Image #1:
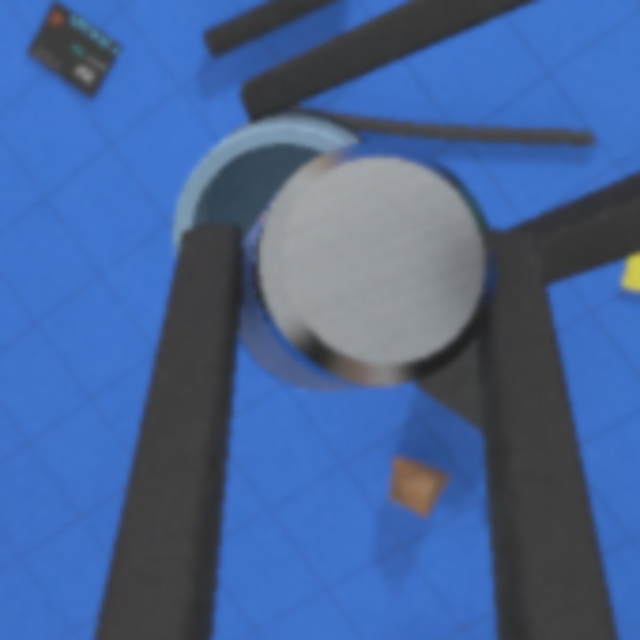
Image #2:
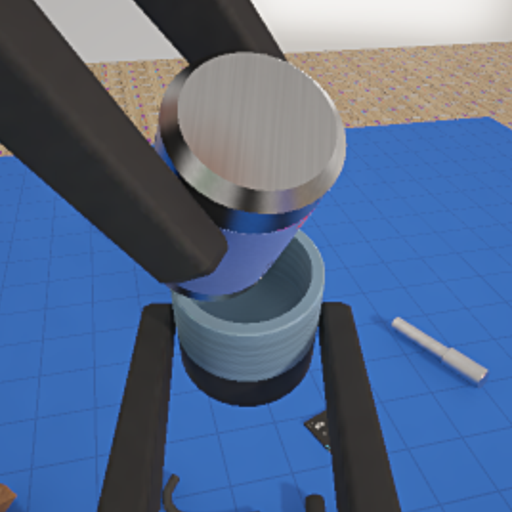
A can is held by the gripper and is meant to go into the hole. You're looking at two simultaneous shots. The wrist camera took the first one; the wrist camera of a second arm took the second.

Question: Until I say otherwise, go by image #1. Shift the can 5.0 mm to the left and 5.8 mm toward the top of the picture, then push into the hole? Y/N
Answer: No. Tilt the can's tail end 11° to the left and 19° toward the bottom of the picture, pivoting on its leading end. Then make that move, and slide it straight in.
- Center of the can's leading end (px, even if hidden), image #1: (317, 296)
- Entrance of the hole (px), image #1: (284, 236)
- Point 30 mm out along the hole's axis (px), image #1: (267, 288)
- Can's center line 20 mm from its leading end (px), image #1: (346, 279)
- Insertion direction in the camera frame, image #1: [0.04, -0.07, 1.00]
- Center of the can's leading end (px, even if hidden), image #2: (206, 241)
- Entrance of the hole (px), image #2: (246, 267)
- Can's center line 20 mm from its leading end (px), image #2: (227, 191)
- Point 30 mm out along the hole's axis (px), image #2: (246, 150)
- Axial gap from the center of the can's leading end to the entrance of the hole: 10.4 mm
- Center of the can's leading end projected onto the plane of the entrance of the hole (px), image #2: (209, 276)
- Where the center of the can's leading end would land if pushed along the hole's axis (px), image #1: (320, 278)
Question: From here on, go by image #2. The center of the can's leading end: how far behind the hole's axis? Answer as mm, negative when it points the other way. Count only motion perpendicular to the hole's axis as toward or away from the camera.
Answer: -1.9
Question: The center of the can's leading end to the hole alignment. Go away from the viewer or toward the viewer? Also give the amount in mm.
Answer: 1.9 mm away
